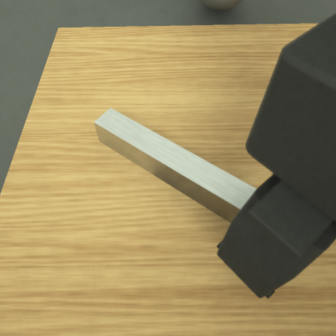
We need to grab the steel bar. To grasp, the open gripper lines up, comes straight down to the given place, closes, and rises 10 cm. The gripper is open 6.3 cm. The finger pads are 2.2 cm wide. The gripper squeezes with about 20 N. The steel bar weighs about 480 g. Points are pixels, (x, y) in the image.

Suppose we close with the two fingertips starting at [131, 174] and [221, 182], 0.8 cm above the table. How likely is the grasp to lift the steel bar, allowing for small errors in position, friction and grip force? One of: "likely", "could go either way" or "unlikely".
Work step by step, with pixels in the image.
Way in: a finger hits the steel bar at [226, 186].
Answer: unlikely
